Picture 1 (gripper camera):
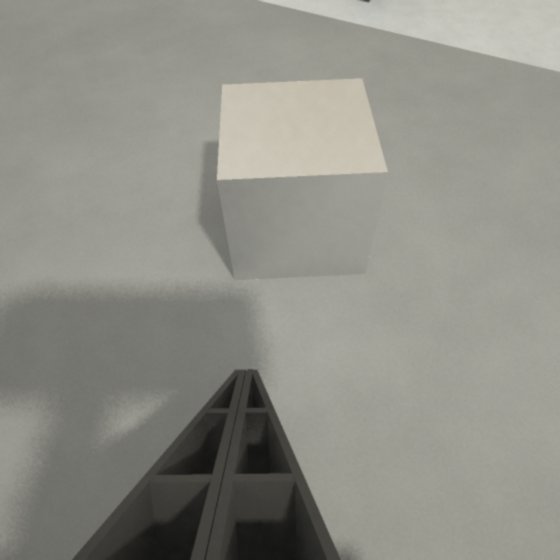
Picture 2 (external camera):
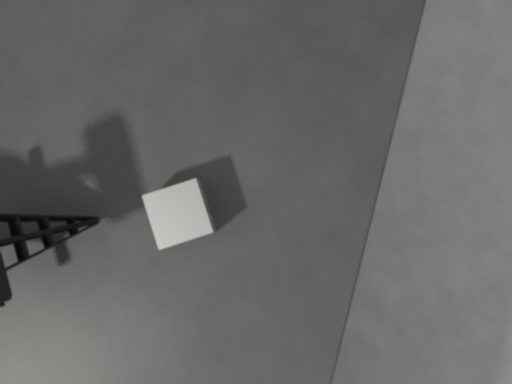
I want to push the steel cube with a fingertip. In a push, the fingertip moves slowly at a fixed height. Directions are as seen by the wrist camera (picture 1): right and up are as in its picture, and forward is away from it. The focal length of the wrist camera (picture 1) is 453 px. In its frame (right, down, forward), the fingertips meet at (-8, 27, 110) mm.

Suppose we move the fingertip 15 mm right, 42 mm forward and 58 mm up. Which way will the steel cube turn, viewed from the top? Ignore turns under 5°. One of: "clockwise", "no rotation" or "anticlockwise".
no rotation

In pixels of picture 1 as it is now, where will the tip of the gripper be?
(300, 187)

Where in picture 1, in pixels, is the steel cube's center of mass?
(296, 182)
